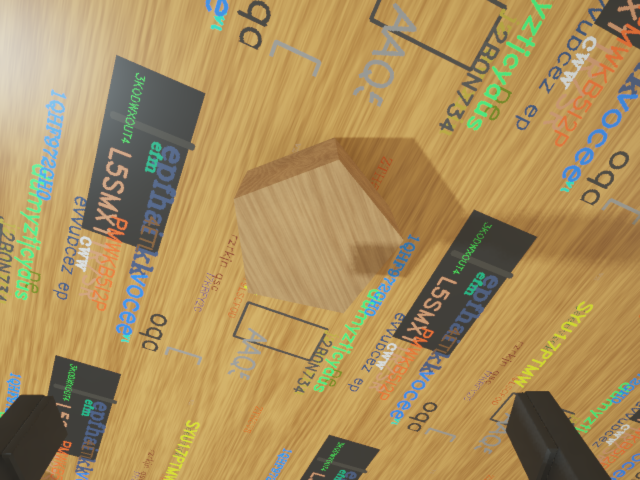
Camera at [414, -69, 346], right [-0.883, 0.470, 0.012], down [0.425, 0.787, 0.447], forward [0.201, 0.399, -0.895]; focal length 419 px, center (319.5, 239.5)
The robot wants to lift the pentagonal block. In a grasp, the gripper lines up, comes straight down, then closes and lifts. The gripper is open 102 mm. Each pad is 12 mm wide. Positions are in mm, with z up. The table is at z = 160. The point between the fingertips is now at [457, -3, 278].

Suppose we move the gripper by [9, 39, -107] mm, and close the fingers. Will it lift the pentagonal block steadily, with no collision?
No
